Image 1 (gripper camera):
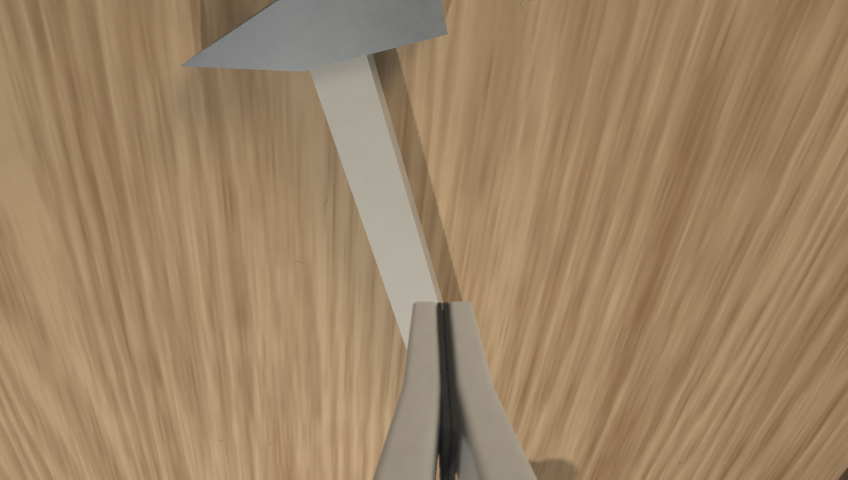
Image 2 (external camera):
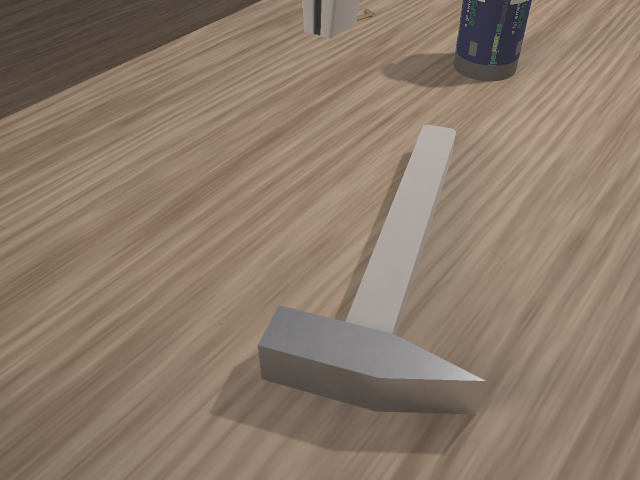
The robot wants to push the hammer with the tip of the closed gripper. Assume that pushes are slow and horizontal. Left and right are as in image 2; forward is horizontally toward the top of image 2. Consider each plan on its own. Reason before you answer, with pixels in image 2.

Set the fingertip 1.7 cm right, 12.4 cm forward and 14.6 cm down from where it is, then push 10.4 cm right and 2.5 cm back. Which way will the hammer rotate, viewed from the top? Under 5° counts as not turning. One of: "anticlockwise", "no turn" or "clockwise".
Center of mass: [358, 343]
Path: [350, 155] to [505, 176]
Looking along the push, its line passes 16.1 cm left of the center of mass.
Pushing on the left turns it clockwise.
Answer: clockwise

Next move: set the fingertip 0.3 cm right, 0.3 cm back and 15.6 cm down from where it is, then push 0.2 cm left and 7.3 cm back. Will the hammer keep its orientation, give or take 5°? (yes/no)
Center of mass: [358, 343]
Path: [333, 297] to [331, 409]
Looking along the push, its line passes 1.3 cm right of the center of mass.
Pushing on the right turns it counterclockwise.
Answer: no

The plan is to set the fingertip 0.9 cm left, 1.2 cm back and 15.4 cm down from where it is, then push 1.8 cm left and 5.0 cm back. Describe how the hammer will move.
Center of mass: [358, 343]
Path: [313, 307] to [275, 384]
Looking along the push, its line passes 3.2 cm right of the center of mass.
Pushing on the right turns it counterclockwise.
Answer: It slides, and turns counterclockwise by about 40° (seen from above).

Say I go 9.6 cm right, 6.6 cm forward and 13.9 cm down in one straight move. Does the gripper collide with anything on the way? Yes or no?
Path of the gripper's tip: [330, 26] to [480, 197]
Height above the table: 16.3 cm to 2.4 cm
Nothing is in the way.
Answer: No

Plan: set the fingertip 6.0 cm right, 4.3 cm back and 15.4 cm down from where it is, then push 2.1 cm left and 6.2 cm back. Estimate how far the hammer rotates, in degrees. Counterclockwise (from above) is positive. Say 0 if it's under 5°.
Center of mass: [358, 343]
Path: [446, 352] to [420, 466]
Looking along the push, its line passes 4.4 cm left of the center of mass.
Pushing on the left turns it clockwise.
Answer: -41

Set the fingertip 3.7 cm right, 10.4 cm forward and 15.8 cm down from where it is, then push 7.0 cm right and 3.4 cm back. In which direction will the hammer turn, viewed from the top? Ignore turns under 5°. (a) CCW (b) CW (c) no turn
Center of mass: [358, 343]
Path: [380, 186] to [490, 217]
Looking along the push, its line passes 13.9 cm left of the center of mass.
Pushing on the left turns it clockwise.
Answer: b
